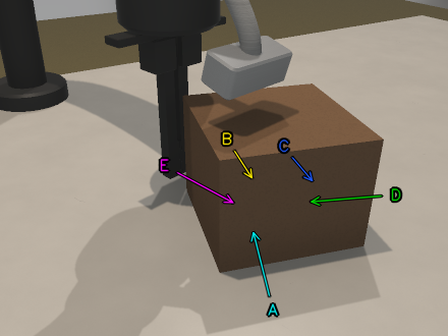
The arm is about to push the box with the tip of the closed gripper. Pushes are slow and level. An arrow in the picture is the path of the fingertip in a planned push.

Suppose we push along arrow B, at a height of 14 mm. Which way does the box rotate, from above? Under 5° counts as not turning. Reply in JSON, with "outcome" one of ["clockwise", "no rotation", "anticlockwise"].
{"outcome": "no rotation"}
